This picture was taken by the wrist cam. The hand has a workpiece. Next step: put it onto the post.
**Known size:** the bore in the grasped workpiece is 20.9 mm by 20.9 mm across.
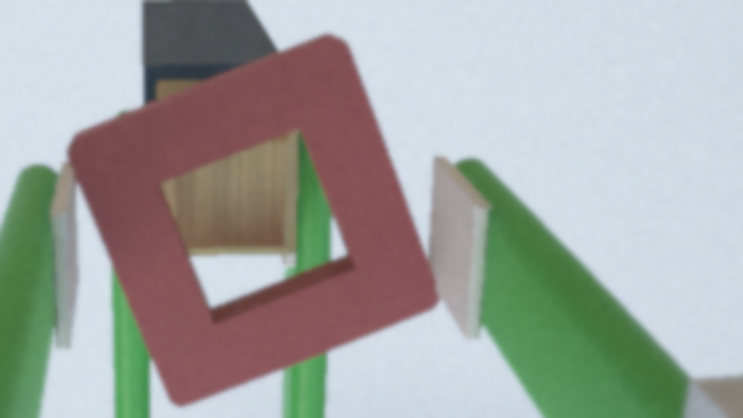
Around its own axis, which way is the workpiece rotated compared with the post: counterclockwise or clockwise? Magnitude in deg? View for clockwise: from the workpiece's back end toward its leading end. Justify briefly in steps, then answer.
Across its leading end, its midline runs from (120, 266) to (385, 161)
Matched to the post, that would run from (109, 216) to (393, 212)
So it's rolled about 21° counterclockwise
=> counterclockwise, 21°

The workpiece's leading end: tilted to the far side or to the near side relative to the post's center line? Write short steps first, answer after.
Leading end at (252, 214)
10 mm back along its center line: (258, 229)
If it were straight, that would be at (259, 237)
The difference has a component of 7.3 px to the near side
At about 7.04 px/mm, that's 7.3 / 7.04 = 1.0 mm
Its back end leans asin(1.0 / 10) = 6° that way, so its leading end points to the far side
=> far side

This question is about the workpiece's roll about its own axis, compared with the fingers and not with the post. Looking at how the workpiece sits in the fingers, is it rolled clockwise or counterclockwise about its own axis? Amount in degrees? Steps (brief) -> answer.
Across its leading end, its midline runs from (120, 266) to (385, 161)
Square in the fingers, that would run from (109, 216) to (393, 212)
So it's rolled about 21° counterclockwise
=> counterclockwise, 21°

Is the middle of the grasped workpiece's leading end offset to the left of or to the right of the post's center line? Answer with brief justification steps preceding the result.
Leading end at (252, 214), post at (230, 195)
Gap along the axis ≈ 8.9 mm
Pushed straight on, it lands at (247, 196)
Its miss has a component of 16.5 px right
Scale that way ≈ 6.73 px/mm
Offset = 16.5 / 6.73 = 2.5 mm
=> right
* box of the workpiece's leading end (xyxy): [65, 28, 431, 390]
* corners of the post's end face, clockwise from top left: (174, 142), (286, 141), (284, 246), (175, 248)
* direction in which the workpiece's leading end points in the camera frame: [0.00, -0.14, 0.99]
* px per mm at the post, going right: 6.7
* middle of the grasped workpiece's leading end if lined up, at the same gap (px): (234, 213)
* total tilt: 6°
